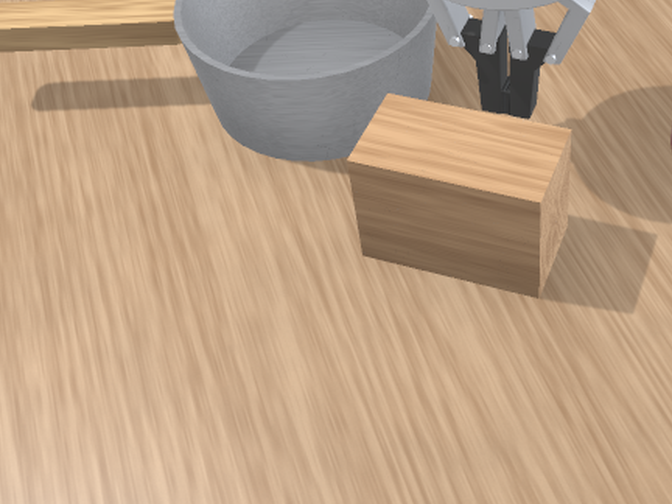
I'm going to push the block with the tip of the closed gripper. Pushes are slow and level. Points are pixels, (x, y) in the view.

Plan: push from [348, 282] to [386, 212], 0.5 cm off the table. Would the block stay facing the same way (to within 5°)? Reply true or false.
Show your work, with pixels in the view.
In the view, it goes mostly up.
The center of mass is at [462, 195]. Projected to the push's height, it's at [465, 233].
The push's line passes left of the center of mass.
Pushing up, left of the center of mass, turns it clockwise.
Answer: false
